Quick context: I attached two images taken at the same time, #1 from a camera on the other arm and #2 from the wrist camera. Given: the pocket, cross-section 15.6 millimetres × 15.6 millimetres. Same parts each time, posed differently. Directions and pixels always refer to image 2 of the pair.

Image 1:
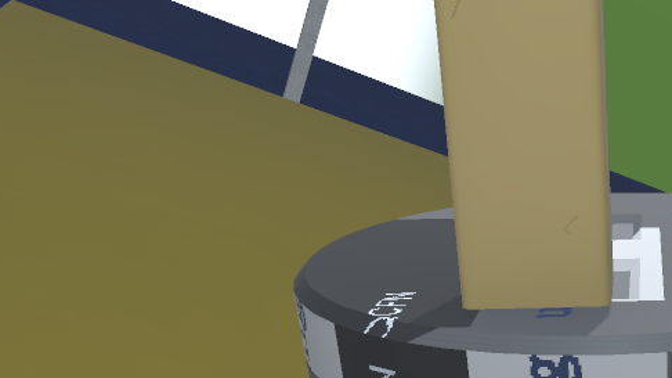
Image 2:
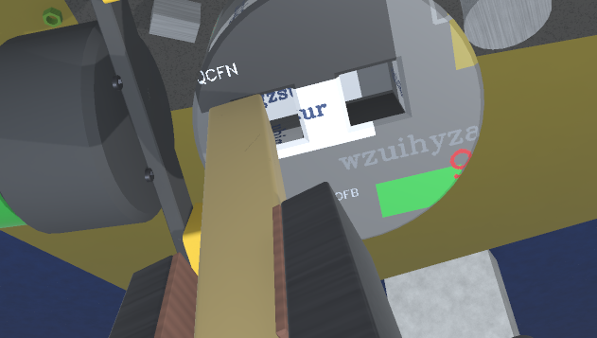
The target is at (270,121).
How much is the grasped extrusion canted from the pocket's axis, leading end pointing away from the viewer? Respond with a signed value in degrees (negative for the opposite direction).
+1
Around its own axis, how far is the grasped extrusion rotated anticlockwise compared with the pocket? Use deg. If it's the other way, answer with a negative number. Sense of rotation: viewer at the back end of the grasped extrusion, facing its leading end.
+1
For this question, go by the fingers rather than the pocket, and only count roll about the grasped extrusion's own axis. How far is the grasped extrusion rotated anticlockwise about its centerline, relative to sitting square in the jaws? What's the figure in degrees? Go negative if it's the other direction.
-13

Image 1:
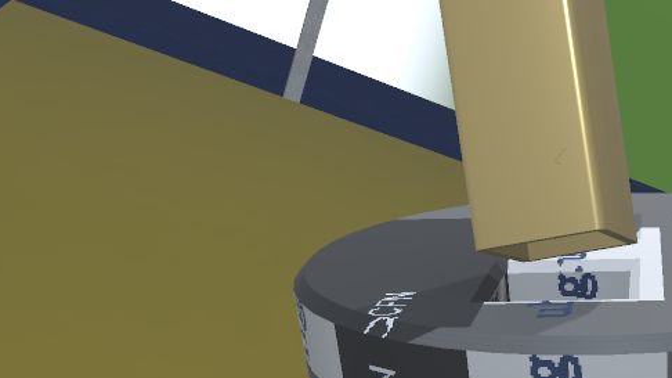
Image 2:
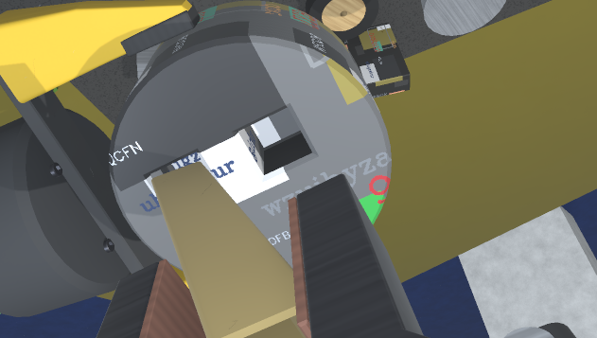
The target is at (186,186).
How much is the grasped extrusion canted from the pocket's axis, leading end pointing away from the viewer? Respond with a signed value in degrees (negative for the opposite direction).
+19
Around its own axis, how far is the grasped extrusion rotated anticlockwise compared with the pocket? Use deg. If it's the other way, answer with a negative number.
-12
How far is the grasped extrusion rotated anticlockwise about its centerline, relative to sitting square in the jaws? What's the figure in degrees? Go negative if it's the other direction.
-12

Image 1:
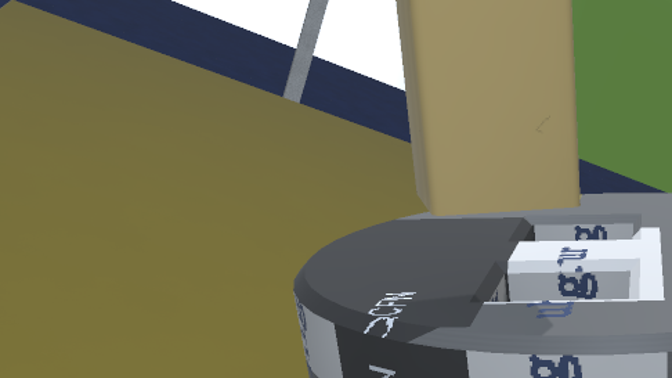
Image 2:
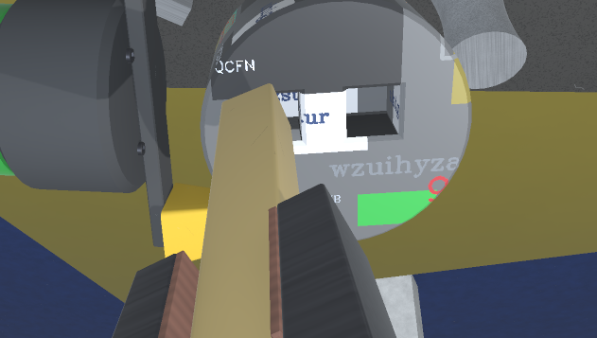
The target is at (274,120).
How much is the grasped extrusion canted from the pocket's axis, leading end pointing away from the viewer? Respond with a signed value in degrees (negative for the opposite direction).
-1
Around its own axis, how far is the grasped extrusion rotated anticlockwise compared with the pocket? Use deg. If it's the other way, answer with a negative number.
+19
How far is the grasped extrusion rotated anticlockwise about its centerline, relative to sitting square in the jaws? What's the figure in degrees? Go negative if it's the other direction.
-6

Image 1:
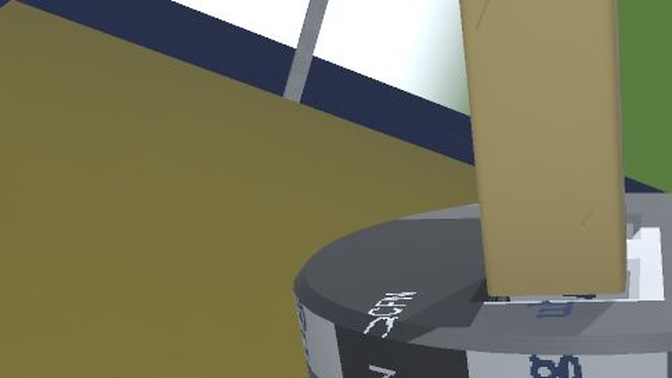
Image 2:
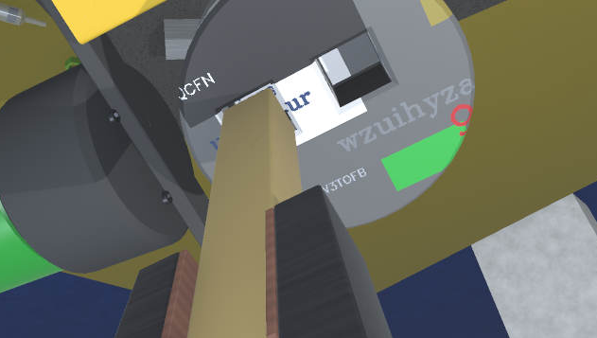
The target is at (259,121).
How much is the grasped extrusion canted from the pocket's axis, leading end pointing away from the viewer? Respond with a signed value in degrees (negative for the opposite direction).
0
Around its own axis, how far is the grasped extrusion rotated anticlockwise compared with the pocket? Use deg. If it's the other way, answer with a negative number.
0
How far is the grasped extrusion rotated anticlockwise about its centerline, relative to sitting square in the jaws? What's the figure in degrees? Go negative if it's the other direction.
0

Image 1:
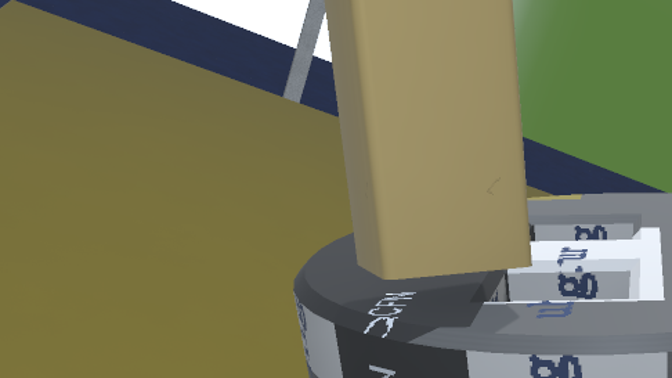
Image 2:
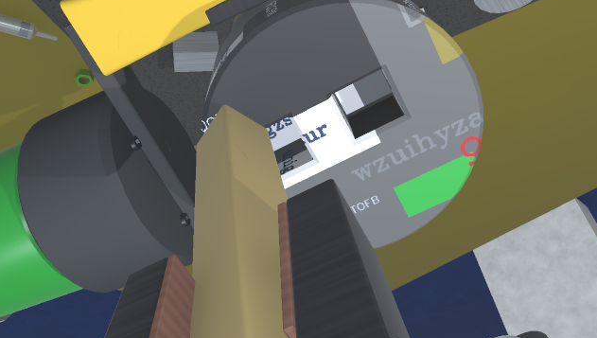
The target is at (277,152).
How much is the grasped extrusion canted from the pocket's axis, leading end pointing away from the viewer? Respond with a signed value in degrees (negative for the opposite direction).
+4
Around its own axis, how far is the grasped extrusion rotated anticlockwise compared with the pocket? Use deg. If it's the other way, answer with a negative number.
+27
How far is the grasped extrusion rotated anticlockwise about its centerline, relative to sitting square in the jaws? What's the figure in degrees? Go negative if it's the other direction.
+27

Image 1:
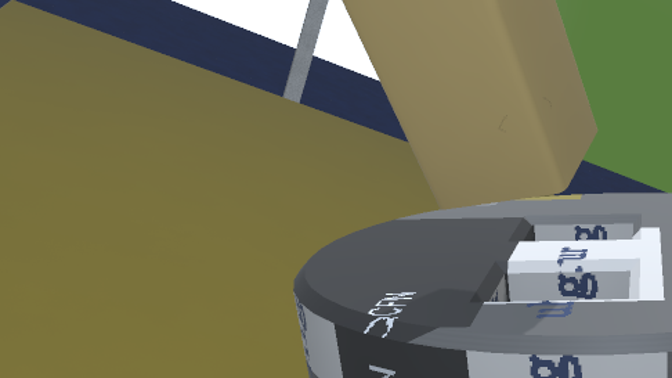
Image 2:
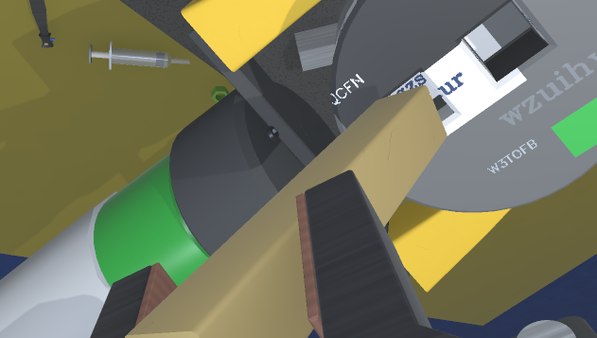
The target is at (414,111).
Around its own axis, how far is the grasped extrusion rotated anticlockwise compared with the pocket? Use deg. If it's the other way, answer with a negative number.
-15
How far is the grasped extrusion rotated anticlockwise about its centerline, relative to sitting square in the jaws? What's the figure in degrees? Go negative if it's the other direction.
-3
